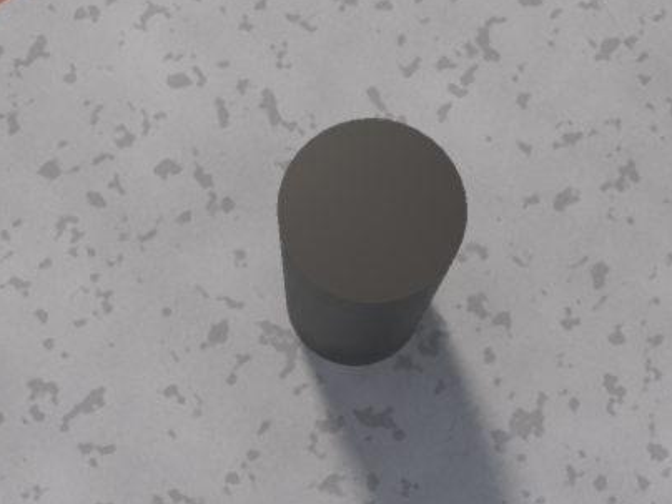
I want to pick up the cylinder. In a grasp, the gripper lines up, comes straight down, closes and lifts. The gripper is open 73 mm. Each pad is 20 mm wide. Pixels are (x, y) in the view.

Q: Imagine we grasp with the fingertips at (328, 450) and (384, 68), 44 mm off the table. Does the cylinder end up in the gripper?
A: Yes
